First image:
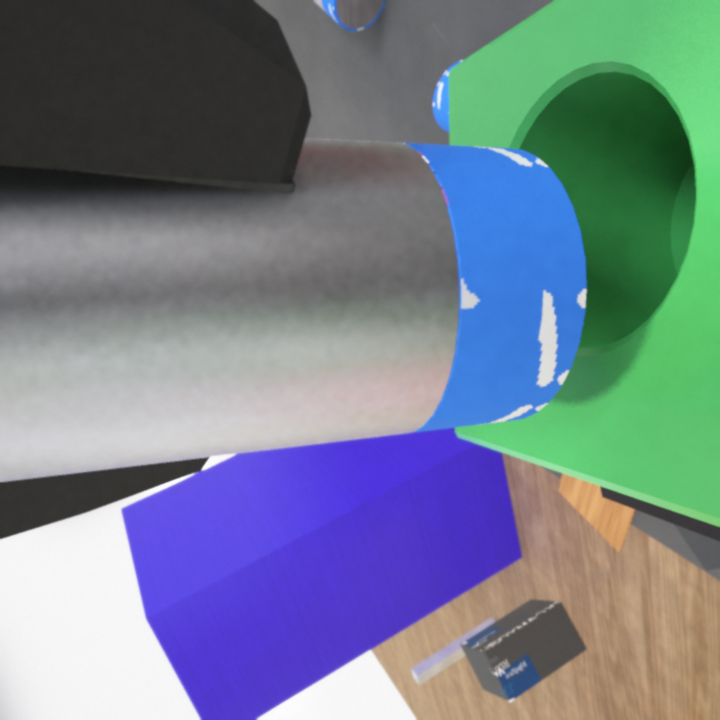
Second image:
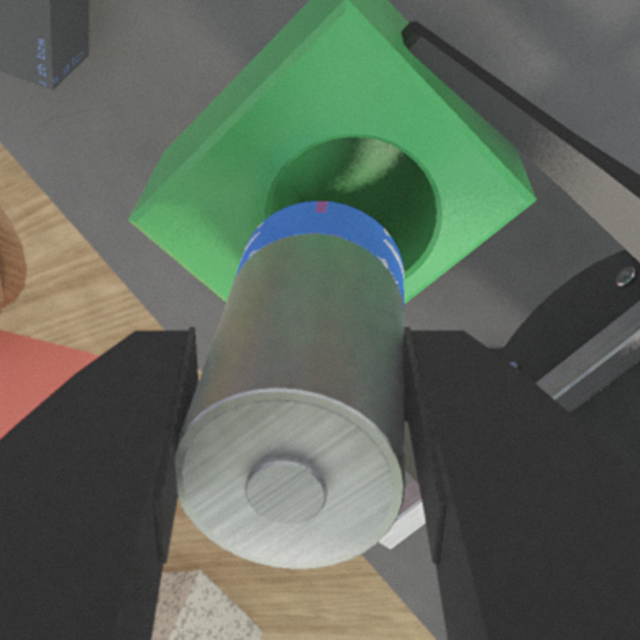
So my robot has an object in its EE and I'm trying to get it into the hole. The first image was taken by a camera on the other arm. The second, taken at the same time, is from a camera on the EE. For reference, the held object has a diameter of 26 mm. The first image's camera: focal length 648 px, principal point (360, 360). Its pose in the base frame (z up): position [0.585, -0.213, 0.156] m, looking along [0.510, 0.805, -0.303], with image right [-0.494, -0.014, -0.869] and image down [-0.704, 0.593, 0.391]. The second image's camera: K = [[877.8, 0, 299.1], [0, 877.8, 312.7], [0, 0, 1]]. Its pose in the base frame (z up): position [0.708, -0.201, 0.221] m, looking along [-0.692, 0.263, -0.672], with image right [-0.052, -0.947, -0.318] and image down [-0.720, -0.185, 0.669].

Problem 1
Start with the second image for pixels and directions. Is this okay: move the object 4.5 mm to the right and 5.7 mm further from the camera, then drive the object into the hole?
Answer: No. That move goes the wrong way. Tilt the object's back end 2° to the right, pivoting on its leading end. Shift the object 4.5 mm to the right and 5.7 mm nearer to the camera. Then slide it straight in.
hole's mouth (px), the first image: (574, 215)
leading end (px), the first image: (500, 287)
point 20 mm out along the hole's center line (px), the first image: (402, 211)
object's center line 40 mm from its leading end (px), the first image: (50, 304)
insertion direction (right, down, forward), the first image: [0.92, -0.06, 0.39]
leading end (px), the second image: (321, 275)
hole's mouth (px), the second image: (353, 218)
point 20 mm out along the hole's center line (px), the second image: (351, 277)
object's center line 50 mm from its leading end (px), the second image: (286, 486)
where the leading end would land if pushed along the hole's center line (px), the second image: (324, 247)
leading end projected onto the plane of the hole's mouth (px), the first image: (578, 285)
